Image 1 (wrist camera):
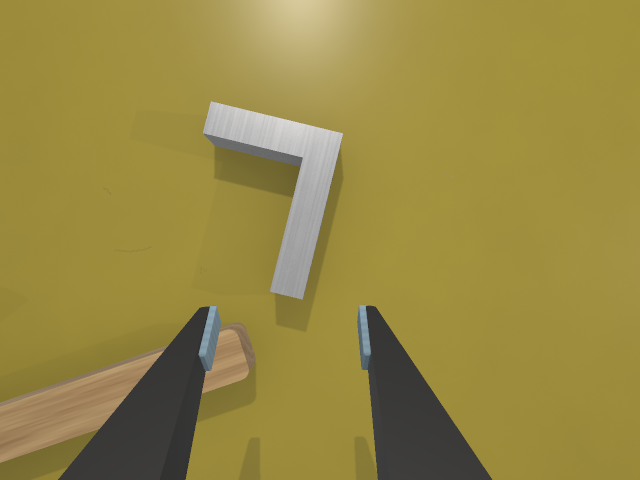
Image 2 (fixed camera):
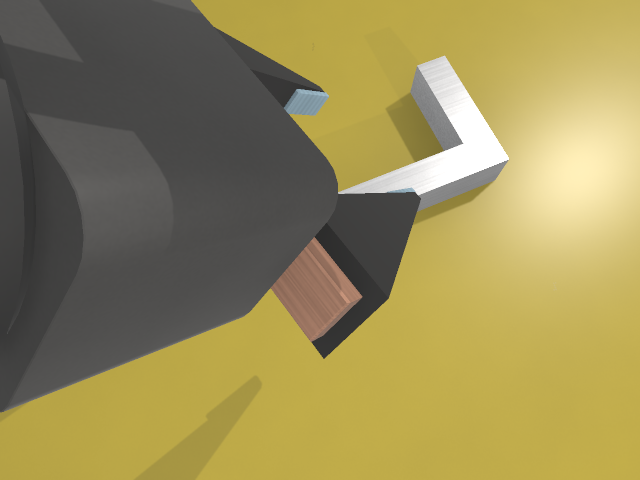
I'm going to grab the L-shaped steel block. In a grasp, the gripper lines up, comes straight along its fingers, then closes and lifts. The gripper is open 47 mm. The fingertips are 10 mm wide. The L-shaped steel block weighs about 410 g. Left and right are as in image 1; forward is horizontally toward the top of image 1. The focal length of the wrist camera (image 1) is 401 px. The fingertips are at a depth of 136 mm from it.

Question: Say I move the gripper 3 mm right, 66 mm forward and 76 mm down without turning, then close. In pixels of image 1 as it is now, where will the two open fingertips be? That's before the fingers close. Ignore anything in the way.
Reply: (260, 169) and (348, 168)

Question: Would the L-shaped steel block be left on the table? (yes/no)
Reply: no

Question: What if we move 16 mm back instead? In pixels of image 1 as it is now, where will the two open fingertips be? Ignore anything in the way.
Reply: (218, 362) and (358, 361)

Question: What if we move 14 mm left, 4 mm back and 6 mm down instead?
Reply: (183, 322) and (315, 321)

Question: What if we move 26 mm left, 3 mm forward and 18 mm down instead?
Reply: (162, 298) and (285, 297)

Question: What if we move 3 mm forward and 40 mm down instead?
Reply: (241, 294) and (348, 293)
